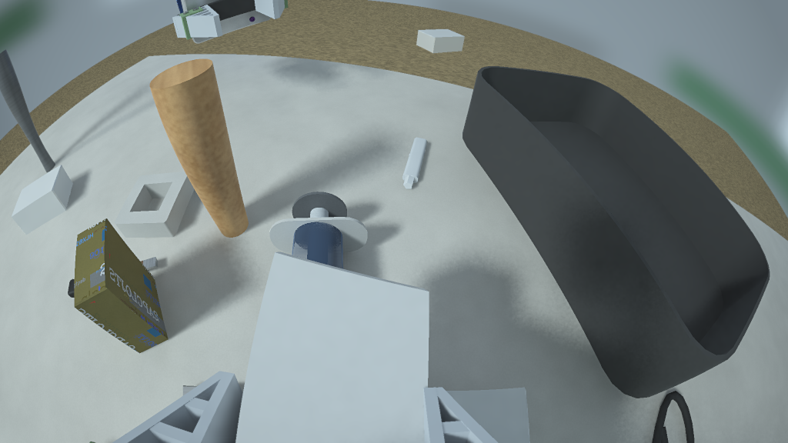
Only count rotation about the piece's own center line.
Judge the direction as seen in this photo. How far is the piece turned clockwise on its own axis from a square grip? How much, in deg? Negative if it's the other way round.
23
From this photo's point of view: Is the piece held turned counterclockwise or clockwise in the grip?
clockwise
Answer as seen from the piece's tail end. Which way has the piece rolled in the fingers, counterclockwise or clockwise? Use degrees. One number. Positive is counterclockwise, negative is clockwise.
-23
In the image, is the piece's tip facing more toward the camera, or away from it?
away
